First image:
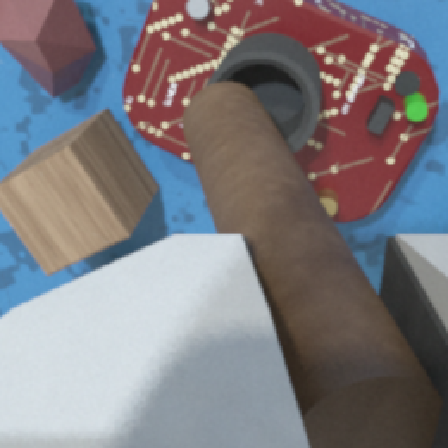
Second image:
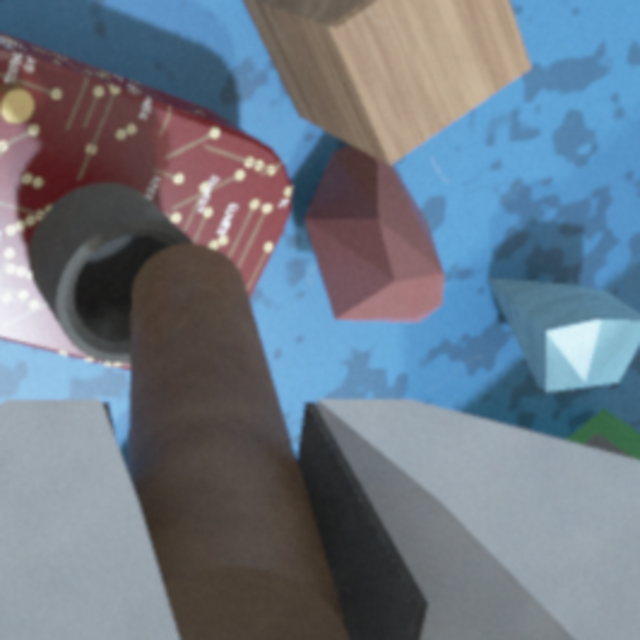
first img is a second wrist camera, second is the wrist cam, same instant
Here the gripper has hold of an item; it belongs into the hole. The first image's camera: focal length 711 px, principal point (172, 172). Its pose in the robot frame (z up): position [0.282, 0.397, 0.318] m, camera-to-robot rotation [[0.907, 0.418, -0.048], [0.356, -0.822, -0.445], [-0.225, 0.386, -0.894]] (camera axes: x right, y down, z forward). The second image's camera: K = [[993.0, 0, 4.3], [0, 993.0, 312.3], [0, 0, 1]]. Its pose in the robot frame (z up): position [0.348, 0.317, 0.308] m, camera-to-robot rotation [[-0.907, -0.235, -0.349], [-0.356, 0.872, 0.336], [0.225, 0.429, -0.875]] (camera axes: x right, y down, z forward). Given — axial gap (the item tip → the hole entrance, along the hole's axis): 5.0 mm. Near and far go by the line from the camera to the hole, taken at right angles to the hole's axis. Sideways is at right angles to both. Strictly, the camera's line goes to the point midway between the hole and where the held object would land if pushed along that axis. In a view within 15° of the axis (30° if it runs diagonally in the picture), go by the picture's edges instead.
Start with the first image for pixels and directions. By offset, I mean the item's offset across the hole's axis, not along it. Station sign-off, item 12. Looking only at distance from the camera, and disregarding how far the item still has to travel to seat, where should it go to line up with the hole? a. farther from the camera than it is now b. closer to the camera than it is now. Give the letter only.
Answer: b
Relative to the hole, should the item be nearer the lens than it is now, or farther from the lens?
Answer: Nearer
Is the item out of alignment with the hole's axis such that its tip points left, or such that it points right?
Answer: left
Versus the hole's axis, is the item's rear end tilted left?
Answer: no
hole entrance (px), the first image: (259, 108)
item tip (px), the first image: (223, 120)
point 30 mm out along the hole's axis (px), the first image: (236, 170)
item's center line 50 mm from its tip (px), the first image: (302, 293)
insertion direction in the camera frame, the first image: [0.22, -0.39, 0.89]
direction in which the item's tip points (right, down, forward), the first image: [-0.13, -0.48, 0.87]
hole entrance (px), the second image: (132, 293)
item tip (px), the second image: (188, 297)
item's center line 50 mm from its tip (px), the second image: (213, 493)
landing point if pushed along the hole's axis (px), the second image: (174, 282)
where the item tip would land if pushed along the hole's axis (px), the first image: (227, 112)
